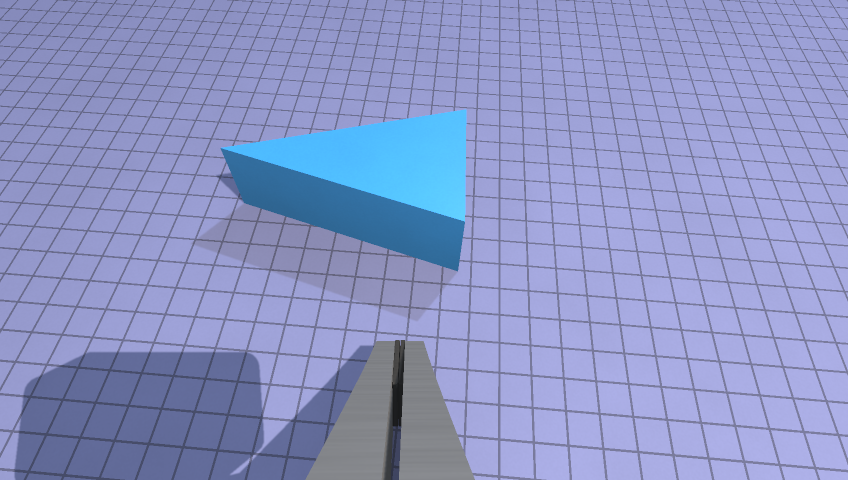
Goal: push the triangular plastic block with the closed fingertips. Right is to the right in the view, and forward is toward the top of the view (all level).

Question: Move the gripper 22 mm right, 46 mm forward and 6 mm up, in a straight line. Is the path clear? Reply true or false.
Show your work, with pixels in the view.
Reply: Path of the gripper's tip: (400, 359) to (468, 225)
Height above the table: 12 mm to 18 mm
After 39 mm, a finger hits the triangular plastic block at (463, 235).
Answer: false

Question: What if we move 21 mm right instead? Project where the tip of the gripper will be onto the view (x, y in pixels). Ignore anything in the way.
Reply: (472, 360)

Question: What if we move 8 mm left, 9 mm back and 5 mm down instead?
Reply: (371, 393)
